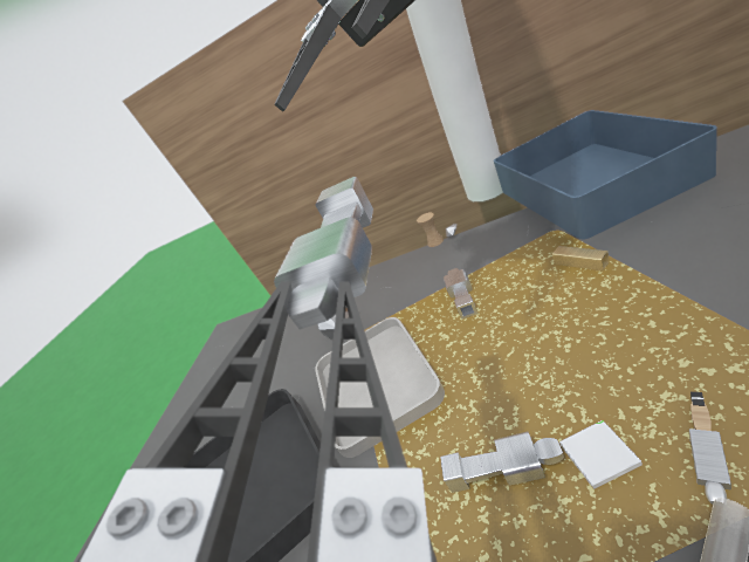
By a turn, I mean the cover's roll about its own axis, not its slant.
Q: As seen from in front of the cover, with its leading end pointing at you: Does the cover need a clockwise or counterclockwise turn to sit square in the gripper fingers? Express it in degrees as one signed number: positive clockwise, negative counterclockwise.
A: -26

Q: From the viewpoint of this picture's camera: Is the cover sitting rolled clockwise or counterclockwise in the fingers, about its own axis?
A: counterclockwise
